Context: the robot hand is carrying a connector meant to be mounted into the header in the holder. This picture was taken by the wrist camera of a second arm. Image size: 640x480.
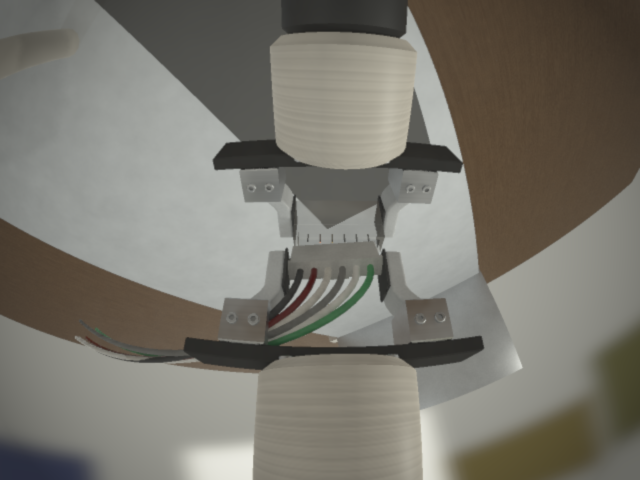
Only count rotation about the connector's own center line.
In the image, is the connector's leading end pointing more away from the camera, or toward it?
Away
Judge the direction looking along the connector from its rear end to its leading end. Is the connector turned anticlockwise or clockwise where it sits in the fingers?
Anticlockwise
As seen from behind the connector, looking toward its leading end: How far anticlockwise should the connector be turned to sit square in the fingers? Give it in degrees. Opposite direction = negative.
-4.5
